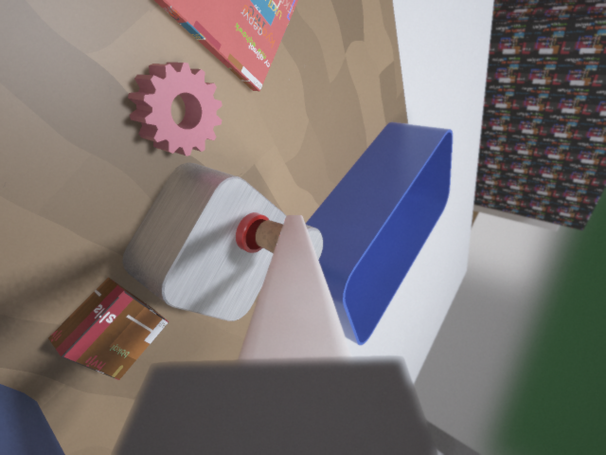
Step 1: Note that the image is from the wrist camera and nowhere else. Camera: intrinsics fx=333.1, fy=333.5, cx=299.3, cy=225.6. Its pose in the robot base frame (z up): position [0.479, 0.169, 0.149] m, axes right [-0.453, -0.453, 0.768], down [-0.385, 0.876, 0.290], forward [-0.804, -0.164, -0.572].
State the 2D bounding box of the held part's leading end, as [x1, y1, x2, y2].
[255, 220, 276, 246]
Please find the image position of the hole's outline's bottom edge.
(251, 249)
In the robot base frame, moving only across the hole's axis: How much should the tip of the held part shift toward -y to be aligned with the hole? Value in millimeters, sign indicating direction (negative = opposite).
-2.4
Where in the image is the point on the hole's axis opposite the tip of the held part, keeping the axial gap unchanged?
(261, 235)
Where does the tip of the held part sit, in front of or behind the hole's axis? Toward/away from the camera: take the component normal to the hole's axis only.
behind
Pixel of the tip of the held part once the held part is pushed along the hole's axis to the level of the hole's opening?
(263, 232)
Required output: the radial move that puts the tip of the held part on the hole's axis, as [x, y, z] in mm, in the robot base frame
[2.6, 2.4, 0.0]
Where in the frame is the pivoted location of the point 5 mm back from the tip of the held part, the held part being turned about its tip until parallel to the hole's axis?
(273, 236)
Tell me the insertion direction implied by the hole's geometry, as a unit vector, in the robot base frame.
[0.00, 0.00, -1.00]
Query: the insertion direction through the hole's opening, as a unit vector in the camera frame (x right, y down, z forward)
[-0.77, -0.29, 0.57]
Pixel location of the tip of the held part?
(266, 233)
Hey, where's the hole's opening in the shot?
(257, 234)
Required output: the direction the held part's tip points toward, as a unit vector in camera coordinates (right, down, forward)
[-0.75, -0.27, 0.60]
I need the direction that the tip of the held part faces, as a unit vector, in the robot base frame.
[-0.04, 0.00, -1.00]
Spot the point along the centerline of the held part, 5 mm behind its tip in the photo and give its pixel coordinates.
(273, 236)
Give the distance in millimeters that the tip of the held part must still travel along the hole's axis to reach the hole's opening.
2.2 mm
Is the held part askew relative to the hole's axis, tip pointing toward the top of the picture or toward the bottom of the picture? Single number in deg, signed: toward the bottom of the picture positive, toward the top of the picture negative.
0
